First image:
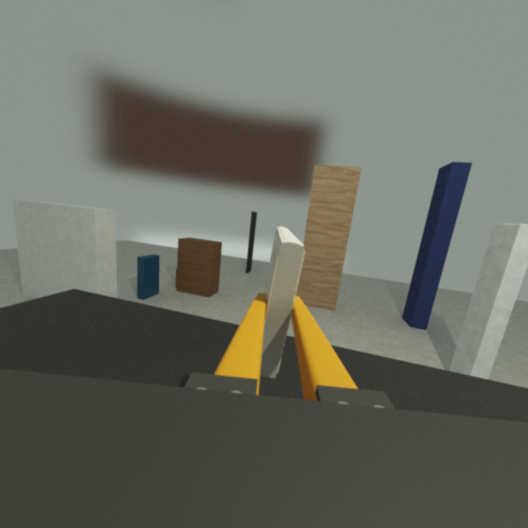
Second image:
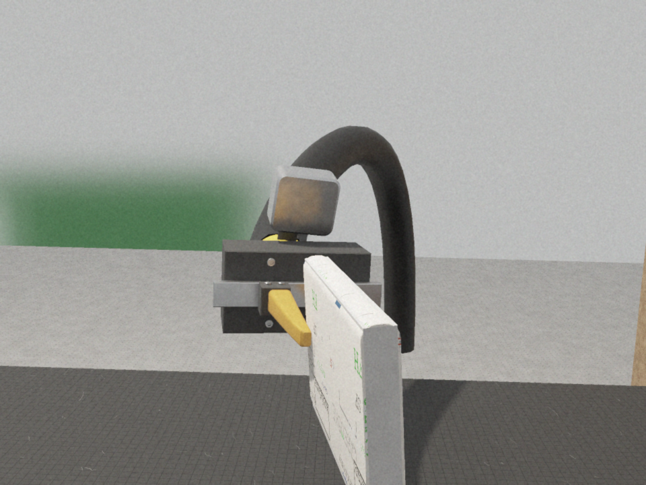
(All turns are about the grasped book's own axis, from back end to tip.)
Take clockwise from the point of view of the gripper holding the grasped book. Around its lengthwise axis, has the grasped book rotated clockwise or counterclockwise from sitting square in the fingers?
Clockwise
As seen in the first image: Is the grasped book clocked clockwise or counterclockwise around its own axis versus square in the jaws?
Clockwise
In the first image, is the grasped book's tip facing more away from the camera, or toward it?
Away
